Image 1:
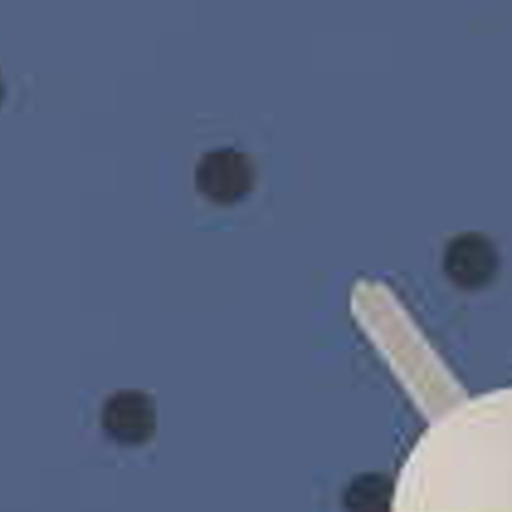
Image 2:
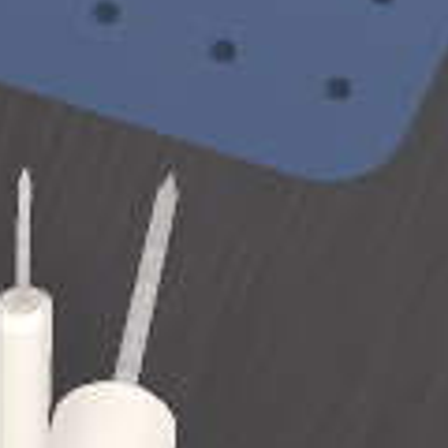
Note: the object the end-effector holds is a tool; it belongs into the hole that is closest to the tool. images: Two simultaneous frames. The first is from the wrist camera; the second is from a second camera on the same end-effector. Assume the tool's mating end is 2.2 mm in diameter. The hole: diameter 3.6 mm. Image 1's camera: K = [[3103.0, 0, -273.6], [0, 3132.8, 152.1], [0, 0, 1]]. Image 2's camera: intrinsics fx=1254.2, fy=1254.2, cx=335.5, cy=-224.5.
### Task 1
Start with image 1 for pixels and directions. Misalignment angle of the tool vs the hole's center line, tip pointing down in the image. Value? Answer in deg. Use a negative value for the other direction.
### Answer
0

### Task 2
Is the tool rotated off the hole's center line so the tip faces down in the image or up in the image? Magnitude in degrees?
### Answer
0 deg
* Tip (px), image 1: (358, 284)
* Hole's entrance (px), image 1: (225, 176)
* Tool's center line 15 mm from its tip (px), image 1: (423, 375)
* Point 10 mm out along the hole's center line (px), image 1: (254, 221)
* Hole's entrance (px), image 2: (223, 51)
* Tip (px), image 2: (171, 174)
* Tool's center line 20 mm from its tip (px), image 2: (140, 312)
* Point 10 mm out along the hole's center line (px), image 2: (213, 99)
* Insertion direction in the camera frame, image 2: [0.04, -0.40, 0.92]
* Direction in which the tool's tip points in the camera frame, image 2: [0.04, -0.40, 0.92]
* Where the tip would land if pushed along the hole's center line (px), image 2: (199, 52)
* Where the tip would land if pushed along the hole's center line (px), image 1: (277, 171)
